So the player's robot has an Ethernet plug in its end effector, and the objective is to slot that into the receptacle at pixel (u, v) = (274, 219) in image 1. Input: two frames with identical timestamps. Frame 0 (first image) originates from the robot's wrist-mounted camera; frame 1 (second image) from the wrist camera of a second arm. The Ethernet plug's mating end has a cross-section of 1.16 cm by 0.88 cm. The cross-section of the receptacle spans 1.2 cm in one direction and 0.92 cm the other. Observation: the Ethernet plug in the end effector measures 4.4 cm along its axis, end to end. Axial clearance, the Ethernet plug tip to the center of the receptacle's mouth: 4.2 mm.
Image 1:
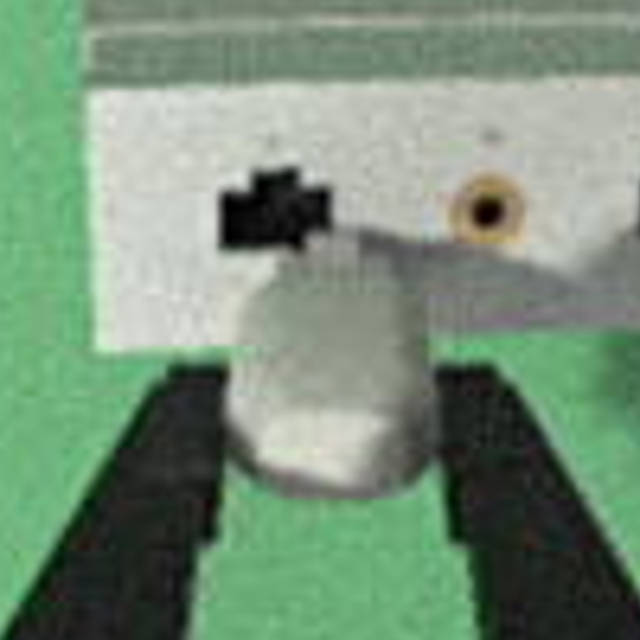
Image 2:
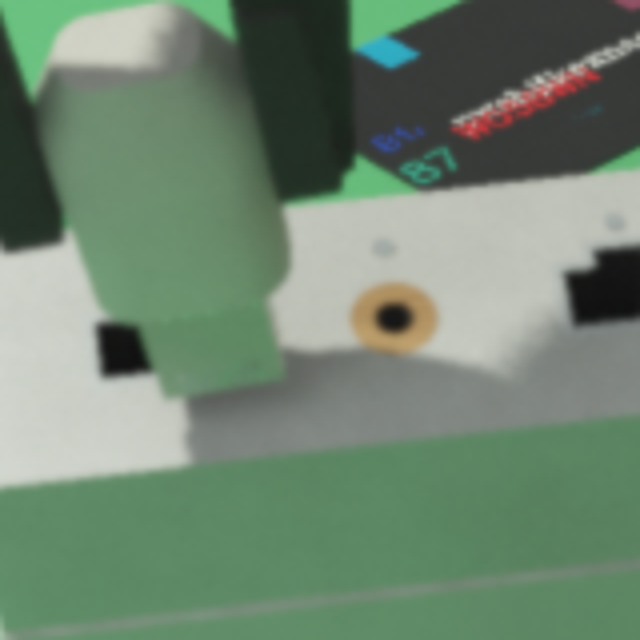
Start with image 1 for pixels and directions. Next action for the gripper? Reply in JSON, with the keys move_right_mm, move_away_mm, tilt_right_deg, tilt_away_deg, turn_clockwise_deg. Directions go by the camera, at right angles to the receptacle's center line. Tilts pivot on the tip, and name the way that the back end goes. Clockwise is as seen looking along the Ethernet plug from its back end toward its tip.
{"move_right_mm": -3.8, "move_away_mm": -7.3, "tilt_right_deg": 6, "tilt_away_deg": 4, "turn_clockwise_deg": 0}
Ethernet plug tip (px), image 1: (333, 284)
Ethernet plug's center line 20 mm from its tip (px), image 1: (333, 353)
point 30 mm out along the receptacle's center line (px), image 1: (304, 326)
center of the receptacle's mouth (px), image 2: (158, 344)
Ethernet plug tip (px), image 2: (221, 363)
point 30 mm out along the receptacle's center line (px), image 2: (133, 142)
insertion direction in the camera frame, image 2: [0.00, 0.45, 0.89]
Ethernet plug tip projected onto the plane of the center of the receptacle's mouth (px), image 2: (224, 388)
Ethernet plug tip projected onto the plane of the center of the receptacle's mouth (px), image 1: (328, 270)
